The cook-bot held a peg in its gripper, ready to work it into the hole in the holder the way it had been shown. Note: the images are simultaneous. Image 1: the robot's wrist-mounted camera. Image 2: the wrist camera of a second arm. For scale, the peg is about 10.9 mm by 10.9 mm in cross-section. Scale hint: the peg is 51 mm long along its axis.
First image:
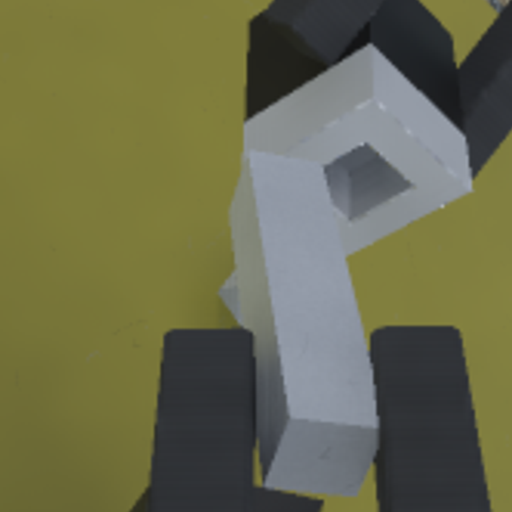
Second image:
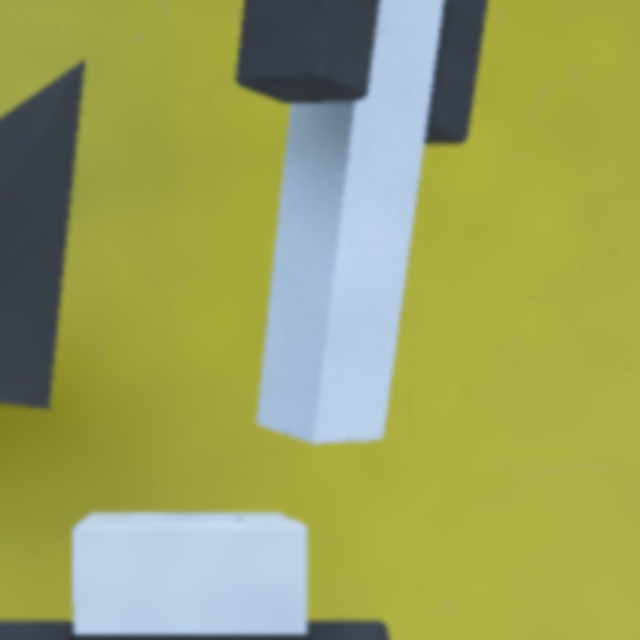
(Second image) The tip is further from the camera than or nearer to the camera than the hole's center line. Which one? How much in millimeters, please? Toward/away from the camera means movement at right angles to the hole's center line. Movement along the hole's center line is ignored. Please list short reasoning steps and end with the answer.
The second image: tip at [318, 431], hole at [187, 518]
The first image: tip at [274, 187], hole at [358, 184]
Let g be the gap along the axis, d the offset away from the second image's camera, and s the offset to the right in the second image
s ≈ 15.9 mm
In the second image it looks 10.8 mm out along the axis: 1.0 g + 0.05 d = 10.8
In the first image it looks -11.9 mm across the axis (right is positive): -0.86 d - 0.52 s = -11.9
Solving: g = 10.6 mm, d = 4.2 mm
Final answer: further, 4.2 mm
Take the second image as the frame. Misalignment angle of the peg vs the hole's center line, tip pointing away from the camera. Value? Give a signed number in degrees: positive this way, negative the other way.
13
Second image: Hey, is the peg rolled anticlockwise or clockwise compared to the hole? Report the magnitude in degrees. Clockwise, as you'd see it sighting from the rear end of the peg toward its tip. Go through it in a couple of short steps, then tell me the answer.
Across its tip, its midline runs from [284, 433] to [352, 429]
Matched to the hole, that would run from [274, 427] to [363, 434]
So it's rolled about 33° anticlockwise
Final answer: anticlockwise, 33 degrees
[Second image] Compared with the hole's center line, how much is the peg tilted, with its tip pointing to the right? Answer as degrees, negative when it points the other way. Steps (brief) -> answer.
Tip at [318, 431]
30 mm back along its center line: [350, 175]
If it were straight, that would be at [321, 182]
The difference has a component of 25.0 px to the right
At about 8.54 px/mm, that's 25.0 / 8.54 = 2.9 mm
Its rear end leans asin(2.9 / 30) = 6° that way, so its tip points to the left
Final answer: -6
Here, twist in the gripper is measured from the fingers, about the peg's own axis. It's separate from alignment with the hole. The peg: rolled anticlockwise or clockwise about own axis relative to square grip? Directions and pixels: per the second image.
clockwise
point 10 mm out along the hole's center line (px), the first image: [360, 233]
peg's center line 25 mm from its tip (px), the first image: [295, 300]
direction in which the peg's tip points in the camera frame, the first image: [-0.11, -0.60, 0.80]
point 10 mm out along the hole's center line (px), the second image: [187, 435]
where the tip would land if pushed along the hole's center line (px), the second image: [318, 517]
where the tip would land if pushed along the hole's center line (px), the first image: [275, 135]
